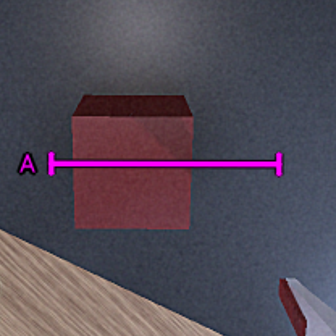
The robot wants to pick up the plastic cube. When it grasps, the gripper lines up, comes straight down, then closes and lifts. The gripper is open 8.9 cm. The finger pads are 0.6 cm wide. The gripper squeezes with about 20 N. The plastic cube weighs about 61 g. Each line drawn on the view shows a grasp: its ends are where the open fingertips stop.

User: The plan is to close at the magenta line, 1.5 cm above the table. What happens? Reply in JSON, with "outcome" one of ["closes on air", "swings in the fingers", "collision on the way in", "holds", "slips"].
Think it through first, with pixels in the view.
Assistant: Open fingertips: (51, 163) and (279, 164)
Way in: clear.
The fingers overlap it by 2.5 cm from their tips.
Width at the pads: 4.0 cm
Once gripped, the pads press on it head-on.
Weight: about 61 g
Center of mass: (132, 157), 0.4 cm horizontally from the middle of where it's gripped
The pads can hold that.
Answer: {"outcome": "holds"}
